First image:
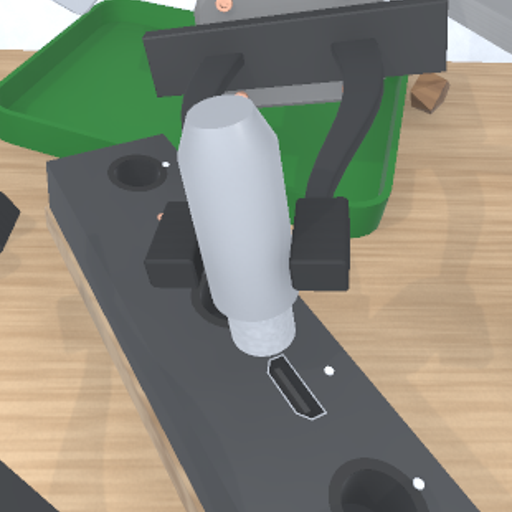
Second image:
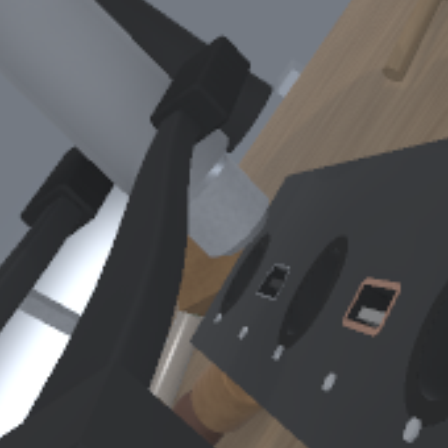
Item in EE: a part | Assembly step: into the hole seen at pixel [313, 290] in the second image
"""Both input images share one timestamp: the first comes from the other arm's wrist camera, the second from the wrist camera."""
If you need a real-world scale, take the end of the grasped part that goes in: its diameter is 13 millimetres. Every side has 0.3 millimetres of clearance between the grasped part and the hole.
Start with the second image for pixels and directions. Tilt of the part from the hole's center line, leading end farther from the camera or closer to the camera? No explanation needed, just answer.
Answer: farther

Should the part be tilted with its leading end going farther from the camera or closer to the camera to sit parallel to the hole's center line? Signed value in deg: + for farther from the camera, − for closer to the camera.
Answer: -10.7

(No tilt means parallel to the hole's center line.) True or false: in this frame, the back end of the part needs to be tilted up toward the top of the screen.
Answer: False

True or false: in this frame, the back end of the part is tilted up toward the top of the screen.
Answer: True

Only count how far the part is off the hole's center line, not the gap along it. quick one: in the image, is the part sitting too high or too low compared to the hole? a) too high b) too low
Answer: a

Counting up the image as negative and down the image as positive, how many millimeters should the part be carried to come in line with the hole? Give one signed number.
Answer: +2.3 mm

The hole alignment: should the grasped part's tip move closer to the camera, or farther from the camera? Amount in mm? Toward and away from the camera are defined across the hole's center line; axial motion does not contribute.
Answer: closer, 19.0 mm

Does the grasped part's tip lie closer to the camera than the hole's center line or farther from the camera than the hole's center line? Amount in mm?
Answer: farther, 19.0 mm
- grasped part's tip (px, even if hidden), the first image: [264, 337]
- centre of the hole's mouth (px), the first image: [228, 297]
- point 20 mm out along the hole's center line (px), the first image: [238, 237]
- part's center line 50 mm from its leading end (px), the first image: [223, 131]
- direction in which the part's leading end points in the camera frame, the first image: [0.23, 0.82, 0.52]
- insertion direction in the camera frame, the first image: [-0.04, 0.79, 0.61]
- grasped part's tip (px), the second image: [246, 233]
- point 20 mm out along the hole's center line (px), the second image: [195, 221]
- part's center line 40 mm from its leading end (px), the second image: [69, 57]
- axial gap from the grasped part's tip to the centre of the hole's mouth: 9.7 mm
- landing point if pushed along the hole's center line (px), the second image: [295, 262]
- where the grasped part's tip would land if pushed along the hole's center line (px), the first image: [257, 365]

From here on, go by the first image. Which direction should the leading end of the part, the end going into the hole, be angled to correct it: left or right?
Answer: left

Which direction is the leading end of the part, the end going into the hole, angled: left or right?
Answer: right
